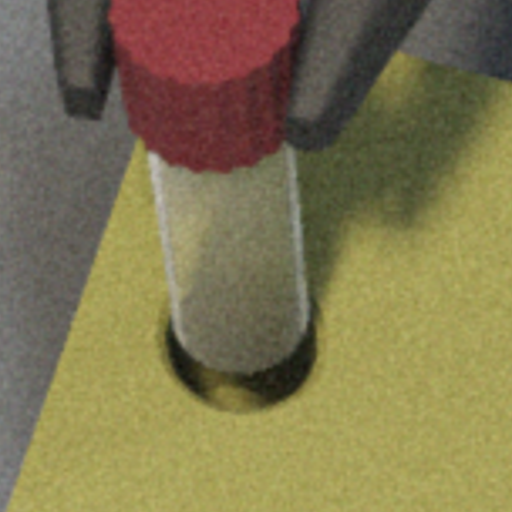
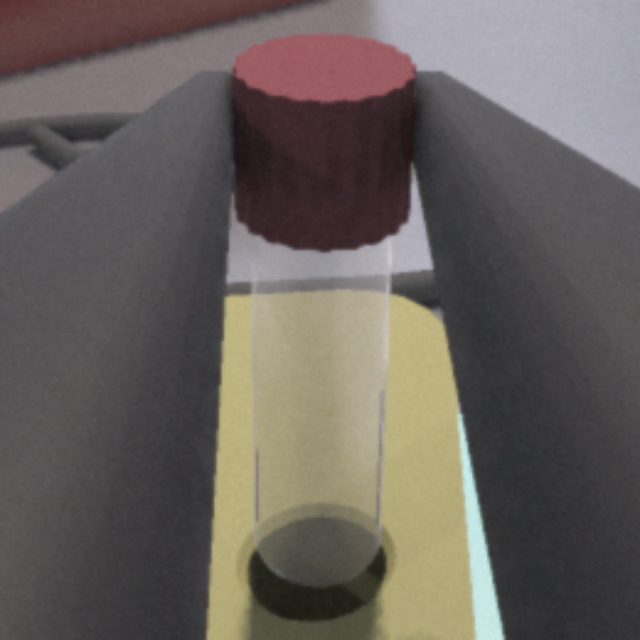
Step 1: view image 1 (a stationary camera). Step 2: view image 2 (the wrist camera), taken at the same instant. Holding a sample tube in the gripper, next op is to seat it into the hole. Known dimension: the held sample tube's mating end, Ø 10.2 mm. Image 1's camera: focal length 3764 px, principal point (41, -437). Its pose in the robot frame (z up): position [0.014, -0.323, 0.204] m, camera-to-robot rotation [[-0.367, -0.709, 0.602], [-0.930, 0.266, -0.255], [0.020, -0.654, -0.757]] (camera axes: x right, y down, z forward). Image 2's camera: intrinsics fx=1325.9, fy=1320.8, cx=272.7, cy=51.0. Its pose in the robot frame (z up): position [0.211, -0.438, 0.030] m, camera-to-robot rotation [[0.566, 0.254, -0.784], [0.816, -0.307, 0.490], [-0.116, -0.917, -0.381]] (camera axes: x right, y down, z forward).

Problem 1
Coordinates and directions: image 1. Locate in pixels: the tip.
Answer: (240, 319)
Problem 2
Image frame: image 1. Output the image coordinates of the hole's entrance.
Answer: (242, 336)
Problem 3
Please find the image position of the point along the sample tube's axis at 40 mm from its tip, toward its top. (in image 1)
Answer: (206, 21)
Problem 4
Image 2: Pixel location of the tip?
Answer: (317, 545)
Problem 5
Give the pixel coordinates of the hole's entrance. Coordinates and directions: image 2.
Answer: (315, 559)
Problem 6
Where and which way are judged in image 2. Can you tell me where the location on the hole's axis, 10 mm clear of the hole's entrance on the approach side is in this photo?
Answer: (302, 462)
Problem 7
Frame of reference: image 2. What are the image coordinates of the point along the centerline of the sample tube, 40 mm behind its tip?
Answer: (323, 92)
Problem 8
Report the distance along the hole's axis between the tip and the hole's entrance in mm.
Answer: 2 mm
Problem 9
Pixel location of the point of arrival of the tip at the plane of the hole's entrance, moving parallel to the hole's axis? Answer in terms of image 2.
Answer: (319, 562)
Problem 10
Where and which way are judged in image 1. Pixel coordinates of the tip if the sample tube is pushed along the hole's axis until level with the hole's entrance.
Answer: (239, 331)
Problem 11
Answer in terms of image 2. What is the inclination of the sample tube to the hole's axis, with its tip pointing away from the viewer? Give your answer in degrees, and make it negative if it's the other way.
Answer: -0.7
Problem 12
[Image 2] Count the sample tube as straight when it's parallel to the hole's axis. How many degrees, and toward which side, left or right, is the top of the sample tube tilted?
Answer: 6.7 degrees, right
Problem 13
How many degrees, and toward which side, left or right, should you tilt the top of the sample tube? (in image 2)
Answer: 6.7 degrees, left
